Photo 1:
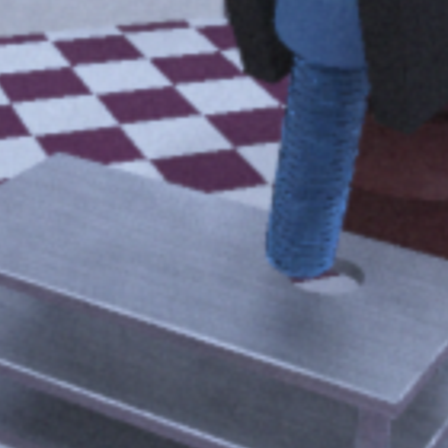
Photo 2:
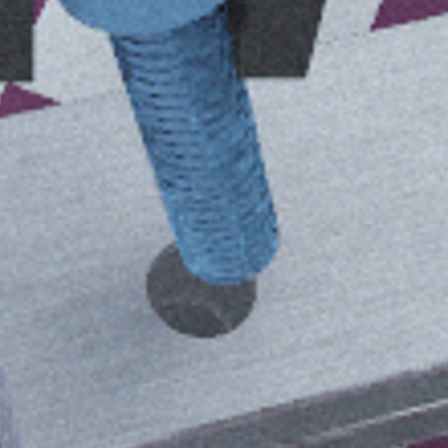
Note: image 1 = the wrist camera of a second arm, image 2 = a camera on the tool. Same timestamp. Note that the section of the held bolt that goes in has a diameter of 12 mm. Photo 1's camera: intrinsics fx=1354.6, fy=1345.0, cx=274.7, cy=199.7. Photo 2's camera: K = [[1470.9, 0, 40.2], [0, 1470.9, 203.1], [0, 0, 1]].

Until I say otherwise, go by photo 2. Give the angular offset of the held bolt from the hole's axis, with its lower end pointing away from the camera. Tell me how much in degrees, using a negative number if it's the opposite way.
-5

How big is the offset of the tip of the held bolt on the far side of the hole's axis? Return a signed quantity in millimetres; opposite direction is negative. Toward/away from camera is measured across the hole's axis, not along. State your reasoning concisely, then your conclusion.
Photo 2: lower end at (229, 243), hole at (201, 286)
Photo 1: lower end at (299, 254), hole at (326, 274)
Let g be the gap along the axis, d the offset away from photo 2's camera, and s the offset to the right in photo 2
s ≈ 1.7 mm
In photo 2 it looks 5.7 mm out along the axis: 0.4 g + 0.91 d - 0.01 s = 5.7
In photo 1 it looks 3.1 mm out along the axis: 0.88 g - 0.26 d + 0.41 s = 3.1
Solving: g = 4.1 mm, d = 4.5 mm
Answer: 4.5

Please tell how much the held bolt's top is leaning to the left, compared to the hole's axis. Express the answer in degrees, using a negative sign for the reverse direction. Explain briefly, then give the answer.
Lower end at (229, 243)
30 mm back along its center line: (183, 76)
If it were straight, that would be at (268, 114)
The difference has a component of 92.4 px to the left
At about 10.24 px/mm, that's 92.4 / 10.24 = 9.0 mm
Its top leans asin(9.0 / 30) = 17° that way, so its lower end points to the right
Answer: 17
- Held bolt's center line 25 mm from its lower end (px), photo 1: (319, 141)
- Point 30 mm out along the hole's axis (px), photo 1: (337, 108)
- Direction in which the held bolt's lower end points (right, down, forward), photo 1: [-0.11, 0.72, 0.69]
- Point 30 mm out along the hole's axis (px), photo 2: (234, 167)
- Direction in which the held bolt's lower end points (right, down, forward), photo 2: [0.25, 0.57, 0.78]
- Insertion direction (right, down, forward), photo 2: [-0.01, 0.44, 0.90]
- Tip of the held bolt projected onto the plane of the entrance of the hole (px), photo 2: (225, 257)
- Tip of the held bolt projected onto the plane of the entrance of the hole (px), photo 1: (298, 275)
